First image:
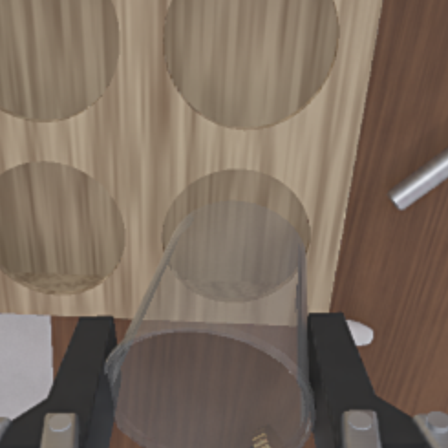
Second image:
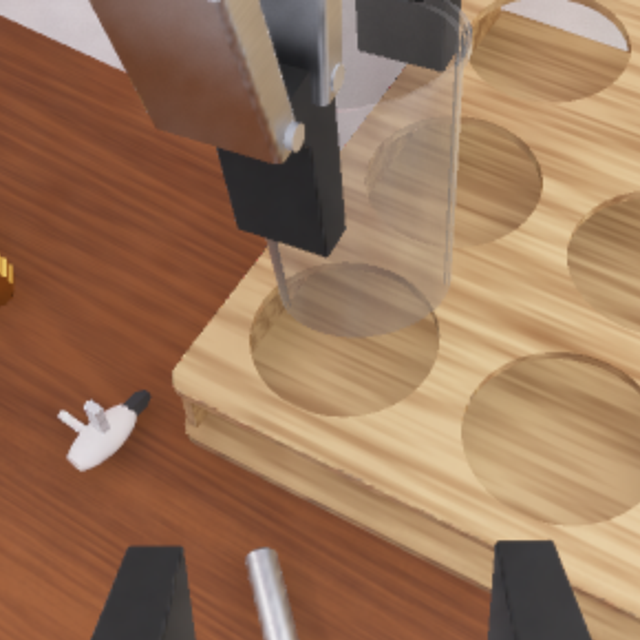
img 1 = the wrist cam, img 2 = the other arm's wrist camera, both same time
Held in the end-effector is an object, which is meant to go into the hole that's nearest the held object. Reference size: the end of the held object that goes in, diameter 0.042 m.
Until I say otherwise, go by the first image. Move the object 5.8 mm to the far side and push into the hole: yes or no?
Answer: No. Swing the object's tail end 9.6 deg right and 8.9 deg to the near side, pivoting on its leading end. Then make that move, and guide it straight in.
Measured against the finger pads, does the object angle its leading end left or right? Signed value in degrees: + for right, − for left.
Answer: +9.1
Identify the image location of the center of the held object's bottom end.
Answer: (236,259)
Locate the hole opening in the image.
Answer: (235,240)
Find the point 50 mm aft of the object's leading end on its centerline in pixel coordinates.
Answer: (210,381)
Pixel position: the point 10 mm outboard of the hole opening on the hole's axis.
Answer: (236,253)
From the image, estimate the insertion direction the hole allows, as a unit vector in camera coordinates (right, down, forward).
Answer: [0.04, -0.53, 0.85]
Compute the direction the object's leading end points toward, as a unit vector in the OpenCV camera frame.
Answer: [0.19, -0.66, 0.73]
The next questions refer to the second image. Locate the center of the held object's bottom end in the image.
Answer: (364,279)
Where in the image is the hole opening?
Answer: (344,336)
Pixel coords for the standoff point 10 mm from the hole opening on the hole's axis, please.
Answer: (343,312)
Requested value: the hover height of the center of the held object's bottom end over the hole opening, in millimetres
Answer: 25.4 mm
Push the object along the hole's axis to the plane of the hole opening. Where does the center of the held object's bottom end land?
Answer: (364,343)
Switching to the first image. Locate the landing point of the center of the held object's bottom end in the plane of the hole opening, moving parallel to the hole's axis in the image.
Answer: (234,224)
